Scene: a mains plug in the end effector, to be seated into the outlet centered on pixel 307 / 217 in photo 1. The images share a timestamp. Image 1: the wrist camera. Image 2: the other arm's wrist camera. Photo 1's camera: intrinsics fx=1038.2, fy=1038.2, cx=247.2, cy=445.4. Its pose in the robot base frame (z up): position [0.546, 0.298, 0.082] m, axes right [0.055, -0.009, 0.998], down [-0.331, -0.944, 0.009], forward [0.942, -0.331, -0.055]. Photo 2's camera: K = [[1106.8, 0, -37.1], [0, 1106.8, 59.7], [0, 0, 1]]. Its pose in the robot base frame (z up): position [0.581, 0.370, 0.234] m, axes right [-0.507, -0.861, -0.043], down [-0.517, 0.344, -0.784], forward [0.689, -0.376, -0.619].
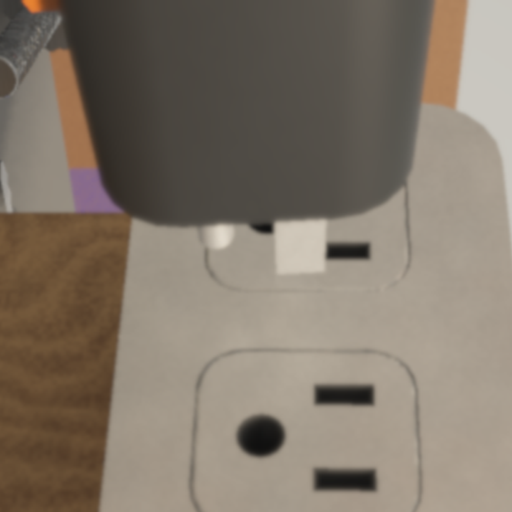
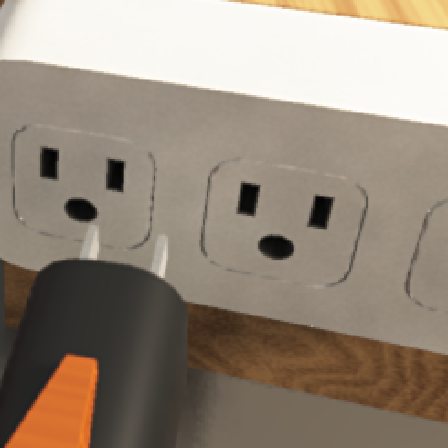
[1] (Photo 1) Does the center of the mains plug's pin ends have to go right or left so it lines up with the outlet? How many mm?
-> right, 7 mm

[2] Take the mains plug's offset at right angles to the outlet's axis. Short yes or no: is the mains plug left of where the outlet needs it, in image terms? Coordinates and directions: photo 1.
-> Yes

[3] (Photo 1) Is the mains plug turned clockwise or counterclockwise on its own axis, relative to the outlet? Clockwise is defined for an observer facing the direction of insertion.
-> counterclockwise

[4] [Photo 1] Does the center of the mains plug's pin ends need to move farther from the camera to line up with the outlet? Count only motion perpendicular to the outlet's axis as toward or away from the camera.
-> yes

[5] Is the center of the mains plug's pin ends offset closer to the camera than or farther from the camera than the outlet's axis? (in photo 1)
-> closer

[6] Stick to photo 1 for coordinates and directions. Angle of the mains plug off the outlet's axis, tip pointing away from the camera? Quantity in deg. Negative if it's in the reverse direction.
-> 0
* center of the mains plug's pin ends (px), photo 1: (259,234)
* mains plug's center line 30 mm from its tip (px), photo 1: (250,57)
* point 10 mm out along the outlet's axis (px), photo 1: (307,169)
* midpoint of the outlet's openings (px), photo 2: (81,188)
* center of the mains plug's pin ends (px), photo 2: (129,259)
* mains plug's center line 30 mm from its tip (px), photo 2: (96,392)
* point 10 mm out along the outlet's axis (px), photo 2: (69,226)
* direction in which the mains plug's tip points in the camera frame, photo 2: [0.29, -0.60, 0.74]
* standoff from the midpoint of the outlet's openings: 10 mm
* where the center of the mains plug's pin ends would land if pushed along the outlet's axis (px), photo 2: (138,223)
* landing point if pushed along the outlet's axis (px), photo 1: (261,278)
